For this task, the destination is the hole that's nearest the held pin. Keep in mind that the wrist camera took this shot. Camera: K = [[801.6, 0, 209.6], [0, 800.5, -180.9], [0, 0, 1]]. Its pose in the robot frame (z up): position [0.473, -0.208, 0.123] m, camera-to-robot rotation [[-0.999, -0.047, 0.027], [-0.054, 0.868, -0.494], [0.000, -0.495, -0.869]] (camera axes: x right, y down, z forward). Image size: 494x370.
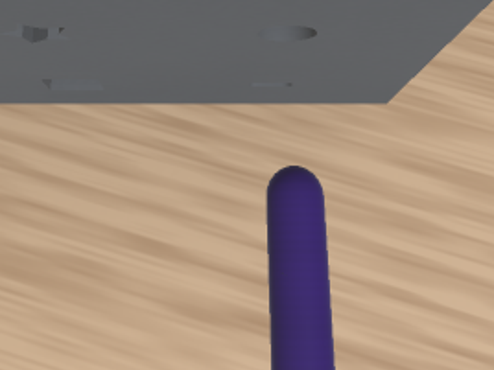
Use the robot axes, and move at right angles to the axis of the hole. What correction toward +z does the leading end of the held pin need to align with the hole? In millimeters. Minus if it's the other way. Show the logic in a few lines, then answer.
Move to the right ≈ 0.0 mm, along [-0.99, -0.05, 0.10]
Move away from the viewer ≈ 0.0 mm, along [-0.10, -0.01, -1.00]
z: 0.0 × 0.1 + 0.0 × -1.0 = 0.0 mm
=> 0.0
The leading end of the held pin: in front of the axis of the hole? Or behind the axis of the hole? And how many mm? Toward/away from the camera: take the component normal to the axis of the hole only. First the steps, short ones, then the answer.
Leading end at [293, 166], hole at [287, 33]
Gap along the axis ≈ 11.8 mm
Pushed straight in, it lands at [287, 33]
Its miss has a component of 0.0 px away from the viewer
Scale that way ≈ 2.72 px/mm
Offset = 0.0 / 2.72 = 0.0 mm
=> 0.0 mm
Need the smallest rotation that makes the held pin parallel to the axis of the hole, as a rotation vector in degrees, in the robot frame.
[0, 0, 0]
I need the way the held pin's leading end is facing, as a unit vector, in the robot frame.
[0.05, -1.00, 0.00]
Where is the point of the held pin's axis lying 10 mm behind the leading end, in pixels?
[299, 297]
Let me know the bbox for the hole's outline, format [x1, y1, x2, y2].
[257, 25, 317, 41]
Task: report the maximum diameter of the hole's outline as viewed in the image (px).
60
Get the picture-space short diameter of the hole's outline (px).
16
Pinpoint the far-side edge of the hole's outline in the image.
[287, 41]
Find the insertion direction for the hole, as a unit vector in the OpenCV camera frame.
[0.00, -0.87, 0.49]
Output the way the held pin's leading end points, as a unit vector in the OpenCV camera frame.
[0.00, -0.87, 0.49]
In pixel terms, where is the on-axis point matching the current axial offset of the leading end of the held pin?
[293, 166]
